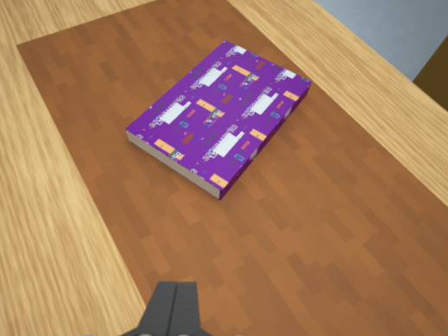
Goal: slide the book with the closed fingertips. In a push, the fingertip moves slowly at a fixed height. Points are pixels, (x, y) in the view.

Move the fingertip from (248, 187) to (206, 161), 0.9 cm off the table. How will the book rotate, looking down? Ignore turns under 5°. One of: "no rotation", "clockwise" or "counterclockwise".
clockwise
